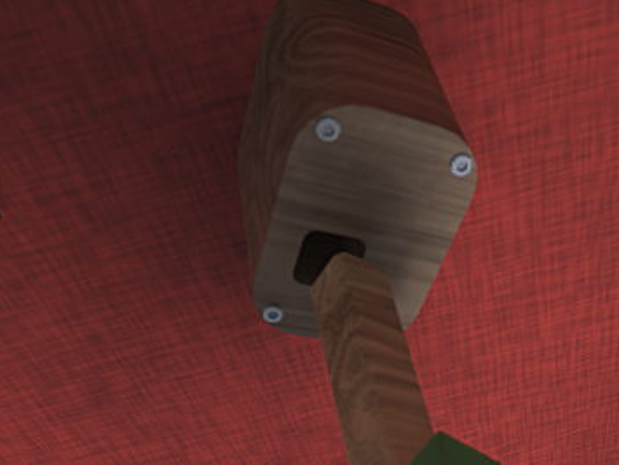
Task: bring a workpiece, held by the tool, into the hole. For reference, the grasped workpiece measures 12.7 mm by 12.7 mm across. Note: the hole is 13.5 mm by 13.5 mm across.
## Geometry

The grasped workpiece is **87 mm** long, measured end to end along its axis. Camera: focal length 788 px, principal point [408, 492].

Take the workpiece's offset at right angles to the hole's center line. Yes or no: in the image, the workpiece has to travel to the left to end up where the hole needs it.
Yes
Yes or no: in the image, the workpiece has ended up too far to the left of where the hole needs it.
No
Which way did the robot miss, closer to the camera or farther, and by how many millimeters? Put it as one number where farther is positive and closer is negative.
+2 mm
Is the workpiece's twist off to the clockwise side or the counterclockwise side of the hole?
clockwise
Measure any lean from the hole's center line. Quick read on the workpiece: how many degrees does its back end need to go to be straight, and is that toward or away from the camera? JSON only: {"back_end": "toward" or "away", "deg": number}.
{"back_end": "toward", "deg": 5}
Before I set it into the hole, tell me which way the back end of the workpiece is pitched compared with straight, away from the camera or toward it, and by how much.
Away from the camera by 5°
